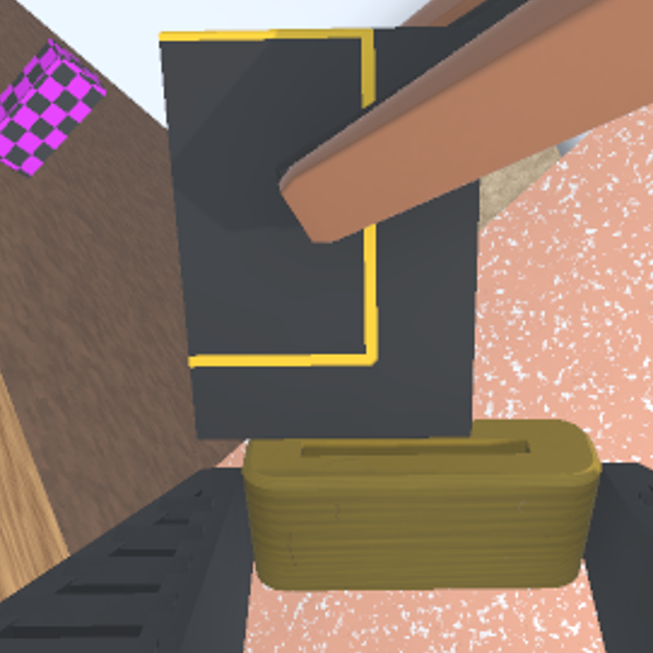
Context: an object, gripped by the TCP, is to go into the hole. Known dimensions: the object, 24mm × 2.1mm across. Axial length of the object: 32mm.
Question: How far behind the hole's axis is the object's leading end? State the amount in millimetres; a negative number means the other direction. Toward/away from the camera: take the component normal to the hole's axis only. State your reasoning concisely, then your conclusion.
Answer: Leading end at [334, 435], hole at [414, 447]
Gap along the axis ≈ 9.8 mm
Pushed straight in, it lands at [337, 518]
Its miss has a component of 70.3 px toward the viewer
Scale that way ≈ 6.25 px/mm
Offset = 70.3 / 6.25 = 11.2 mm
Answer: -11.2
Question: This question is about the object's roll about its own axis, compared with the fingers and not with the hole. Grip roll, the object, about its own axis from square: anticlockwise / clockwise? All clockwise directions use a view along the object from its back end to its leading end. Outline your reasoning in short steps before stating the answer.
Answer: Across its leading end, its midline runs from [199, 436] to [470, 434]
Square in the fingers, that would run from [196, 444] to [465, 426]
So it's rolled about 10° clockwise
Answer: clockwise
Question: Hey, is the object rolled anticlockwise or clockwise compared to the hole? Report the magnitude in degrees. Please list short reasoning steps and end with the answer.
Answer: Across its leading end, its midline runs from [199, 436] to [470, 434]
Matched to the hole, that would run from [198, 437] to [469, 433]
So it's rolled about 1° clockwise
Answer: 1° clockwise
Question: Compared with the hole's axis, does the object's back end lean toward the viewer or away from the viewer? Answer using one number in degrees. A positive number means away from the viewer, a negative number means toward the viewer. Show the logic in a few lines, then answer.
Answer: If it were straight, the object would be seen about 54° from end-on
It's seen about 70° from end-on
Its back end leans 70 - 54 = 16° away from the viewer, so its leading end points toward the viewer
Answer: 16
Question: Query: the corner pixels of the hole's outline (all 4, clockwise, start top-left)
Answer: [301, 441], [527, 439], [531, 453], [300, 456]
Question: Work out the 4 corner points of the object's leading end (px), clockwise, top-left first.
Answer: [201, 432], [468, 430], [471, 438], [196, 440]
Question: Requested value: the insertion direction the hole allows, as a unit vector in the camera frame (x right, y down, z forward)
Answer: [0.01, 0.80, 0.60]
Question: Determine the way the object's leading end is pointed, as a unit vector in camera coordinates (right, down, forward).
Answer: [0.01, 0.94, 0.35]
